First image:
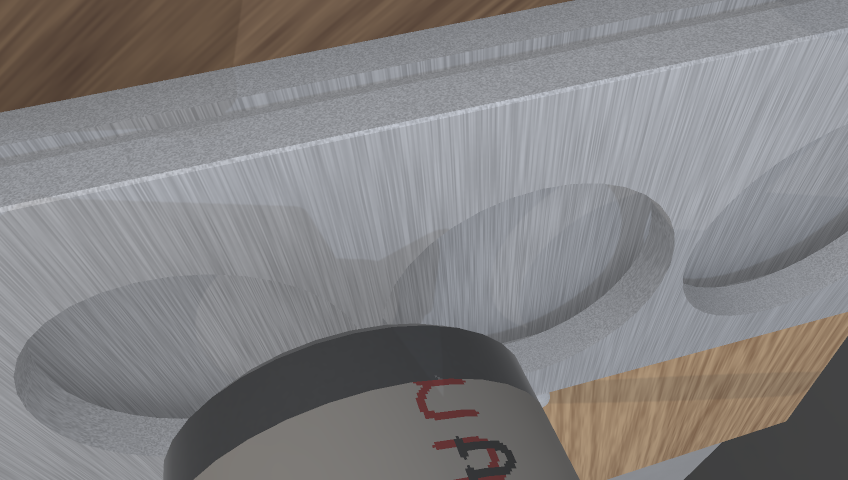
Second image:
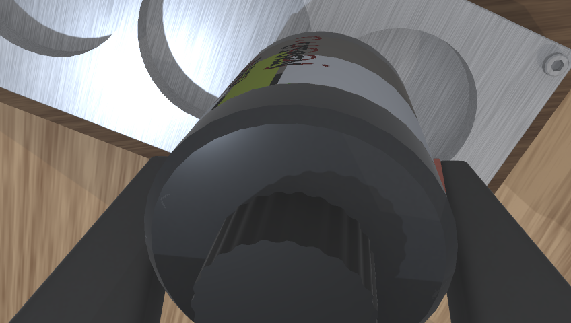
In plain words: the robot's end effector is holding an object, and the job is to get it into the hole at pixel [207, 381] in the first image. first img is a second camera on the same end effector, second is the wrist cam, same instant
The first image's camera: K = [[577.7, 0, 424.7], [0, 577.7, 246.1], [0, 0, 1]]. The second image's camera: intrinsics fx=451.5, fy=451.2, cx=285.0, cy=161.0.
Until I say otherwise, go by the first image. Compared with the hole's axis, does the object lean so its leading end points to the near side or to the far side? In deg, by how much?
3° to the far side

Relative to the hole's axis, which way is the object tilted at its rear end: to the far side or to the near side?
near side

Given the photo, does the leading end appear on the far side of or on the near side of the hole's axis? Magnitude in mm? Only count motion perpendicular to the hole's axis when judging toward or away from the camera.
10.6 mm to the near side

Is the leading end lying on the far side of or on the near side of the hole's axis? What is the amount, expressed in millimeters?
10.6 mm to the near side

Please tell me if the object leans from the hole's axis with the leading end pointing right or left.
left
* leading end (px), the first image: [355, 429]
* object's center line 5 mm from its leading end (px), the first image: [364, 462]
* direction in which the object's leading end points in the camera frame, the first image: [-0.31, -0.68, 0.67]
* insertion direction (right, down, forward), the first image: [-0.24, -0.72, 0.66]
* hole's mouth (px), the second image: [391, 113]
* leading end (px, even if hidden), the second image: [318, 121]
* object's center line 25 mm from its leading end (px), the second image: [311, 158]
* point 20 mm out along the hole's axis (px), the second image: [402, 137]
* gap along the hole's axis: 17.8 mm
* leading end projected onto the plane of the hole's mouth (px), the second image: [317, 101]
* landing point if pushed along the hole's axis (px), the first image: [338, 328]
